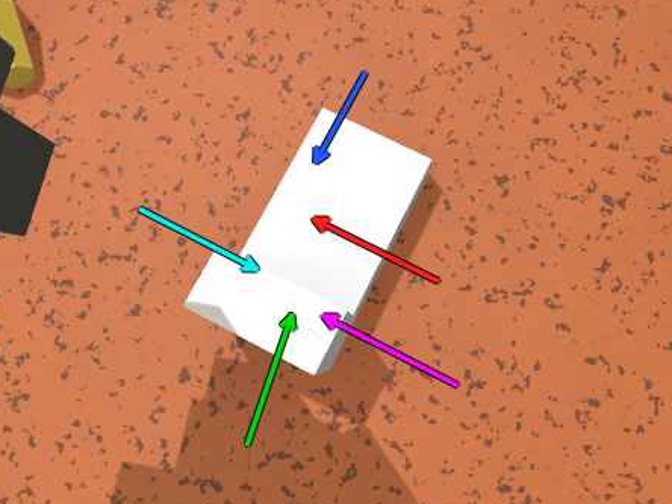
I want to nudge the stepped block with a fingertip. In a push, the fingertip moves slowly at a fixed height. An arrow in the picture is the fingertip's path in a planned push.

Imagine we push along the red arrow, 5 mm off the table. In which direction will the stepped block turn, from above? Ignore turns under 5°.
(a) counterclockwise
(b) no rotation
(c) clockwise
a

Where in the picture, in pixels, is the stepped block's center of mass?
[313, 255]

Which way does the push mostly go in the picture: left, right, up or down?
left
